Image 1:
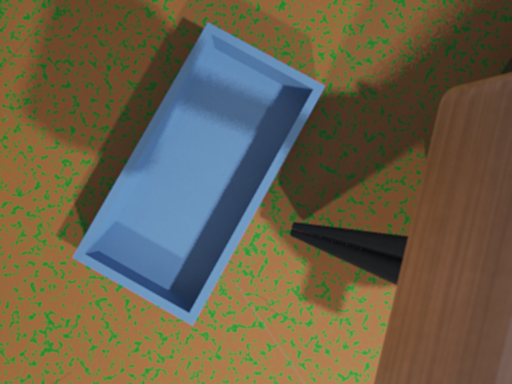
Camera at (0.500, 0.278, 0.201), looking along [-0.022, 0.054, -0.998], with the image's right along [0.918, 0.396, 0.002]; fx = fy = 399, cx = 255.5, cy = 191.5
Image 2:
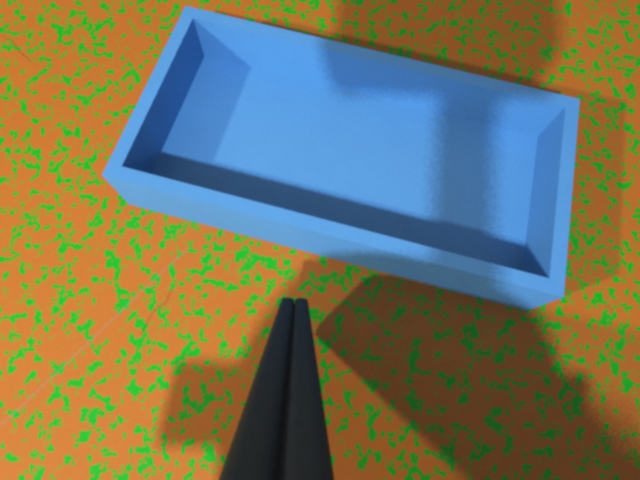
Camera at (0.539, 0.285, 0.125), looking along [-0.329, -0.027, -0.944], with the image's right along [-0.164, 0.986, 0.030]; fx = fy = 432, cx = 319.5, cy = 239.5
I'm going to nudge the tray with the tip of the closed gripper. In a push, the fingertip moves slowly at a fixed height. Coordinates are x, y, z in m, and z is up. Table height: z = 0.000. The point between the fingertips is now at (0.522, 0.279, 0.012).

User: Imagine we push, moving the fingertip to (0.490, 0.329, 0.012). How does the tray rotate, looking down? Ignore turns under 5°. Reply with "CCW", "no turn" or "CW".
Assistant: CCW

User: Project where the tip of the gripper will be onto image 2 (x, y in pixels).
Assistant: (488, 237)

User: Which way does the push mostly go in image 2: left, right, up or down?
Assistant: right

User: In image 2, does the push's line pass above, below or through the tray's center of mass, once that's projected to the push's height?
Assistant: Below it
